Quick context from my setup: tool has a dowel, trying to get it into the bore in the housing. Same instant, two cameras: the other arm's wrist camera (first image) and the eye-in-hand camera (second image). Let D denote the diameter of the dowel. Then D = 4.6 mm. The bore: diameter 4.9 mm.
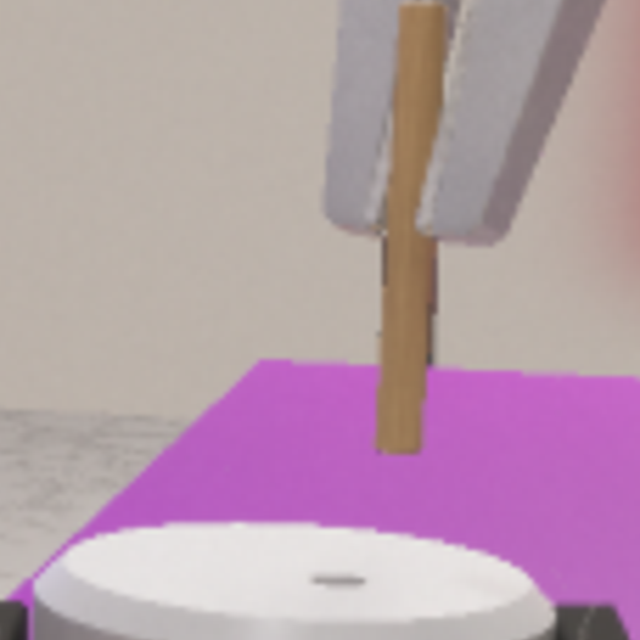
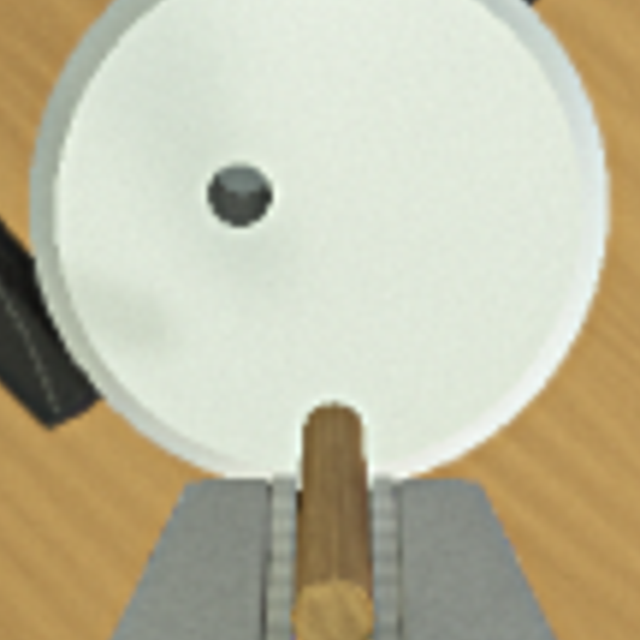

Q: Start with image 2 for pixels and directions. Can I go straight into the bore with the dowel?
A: No. Shift the dowel 7 mm to the left and 16 mm toward the top of the picture. Then guide it straight in.
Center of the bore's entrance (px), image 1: (338, 580)
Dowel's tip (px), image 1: (398, 451)
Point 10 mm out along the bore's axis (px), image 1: (344, 462)
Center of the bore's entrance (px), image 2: (239, 195)
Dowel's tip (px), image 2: (333, 431)
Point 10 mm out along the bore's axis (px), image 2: (236, 218)
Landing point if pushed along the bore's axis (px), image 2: (330, 400)
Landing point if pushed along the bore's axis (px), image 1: (392, 546)
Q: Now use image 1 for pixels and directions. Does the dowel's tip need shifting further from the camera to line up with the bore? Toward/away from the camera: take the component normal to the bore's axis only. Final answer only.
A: No
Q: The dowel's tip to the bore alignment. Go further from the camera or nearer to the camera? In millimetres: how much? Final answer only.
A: 17 mm nearer
